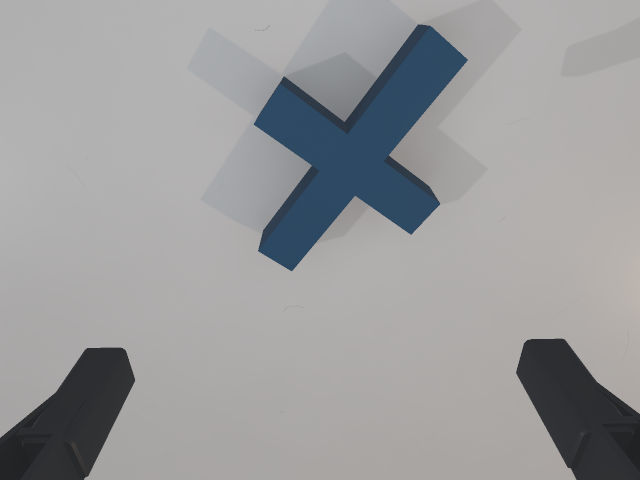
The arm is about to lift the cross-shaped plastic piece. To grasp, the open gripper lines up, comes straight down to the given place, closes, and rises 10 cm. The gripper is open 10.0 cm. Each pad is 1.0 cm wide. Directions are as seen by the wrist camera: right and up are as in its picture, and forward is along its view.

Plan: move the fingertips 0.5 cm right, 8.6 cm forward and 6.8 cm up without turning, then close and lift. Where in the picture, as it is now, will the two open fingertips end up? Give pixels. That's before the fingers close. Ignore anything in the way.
[226, 162] and [442, 158]

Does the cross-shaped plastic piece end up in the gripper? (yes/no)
no
